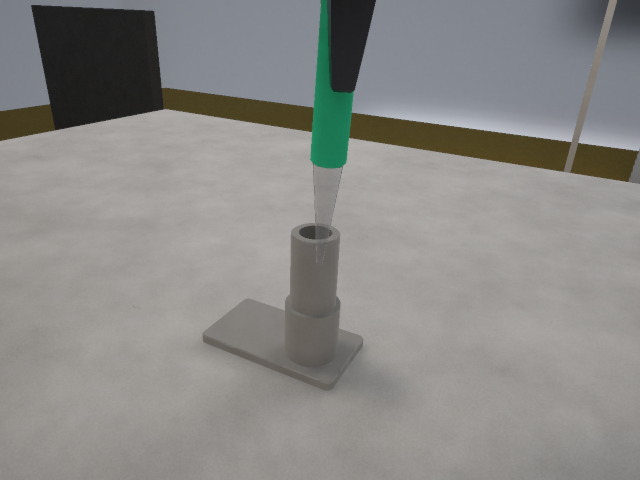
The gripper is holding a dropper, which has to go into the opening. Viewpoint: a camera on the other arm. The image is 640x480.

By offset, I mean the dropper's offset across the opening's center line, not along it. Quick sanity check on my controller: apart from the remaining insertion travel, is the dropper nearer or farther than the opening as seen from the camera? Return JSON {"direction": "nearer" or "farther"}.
{"direction": "nearer"}
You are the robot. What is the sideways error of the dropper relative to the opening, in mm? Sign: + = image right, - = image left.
+1.8 mm
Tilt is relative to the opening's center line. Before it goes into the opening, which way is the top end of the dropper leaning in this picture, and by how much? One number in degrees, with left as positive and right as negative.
-2.0°
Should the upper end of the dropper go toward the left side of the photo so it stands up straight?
Yes
